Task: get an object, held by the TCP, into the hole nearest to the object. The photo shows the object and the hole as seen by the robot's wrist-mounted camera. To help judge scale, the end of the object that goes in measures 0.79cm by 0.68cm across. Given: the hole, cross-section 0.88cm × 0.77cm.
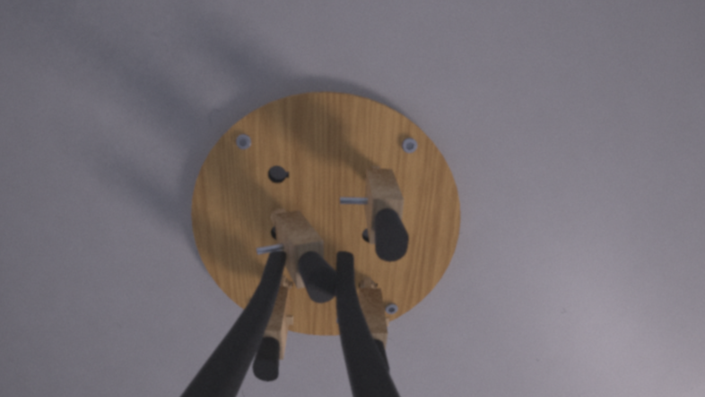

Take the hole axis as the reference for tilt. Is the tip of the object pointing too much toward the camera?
No
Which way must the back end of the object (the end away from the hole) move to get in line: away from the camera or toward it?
Away from the camera
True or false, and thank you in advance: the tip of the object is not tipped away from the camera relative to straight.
False
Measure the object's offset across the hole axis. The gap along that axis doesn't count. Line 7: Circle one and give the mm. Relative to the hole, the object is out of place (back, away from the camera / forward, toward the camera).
Forward, toward the camera, 8.7 mm
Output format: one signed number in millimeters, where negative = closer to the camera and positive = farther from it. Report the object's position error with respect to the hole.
-8.7
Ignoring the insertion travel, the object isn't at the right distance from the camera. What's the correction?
Move it farther from the camera.
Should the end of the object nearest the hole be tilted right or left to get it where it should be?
right
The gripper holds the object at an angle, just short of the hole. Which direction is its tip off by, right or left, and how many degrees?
Left, 18 degrees
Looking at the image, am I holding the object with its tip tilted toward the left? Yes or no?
Yes
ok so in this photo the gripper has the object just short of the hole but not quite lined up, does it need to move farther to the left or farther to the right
farther to the right
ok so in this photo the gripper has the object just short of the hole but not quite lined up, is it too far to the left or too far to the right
too far to the left
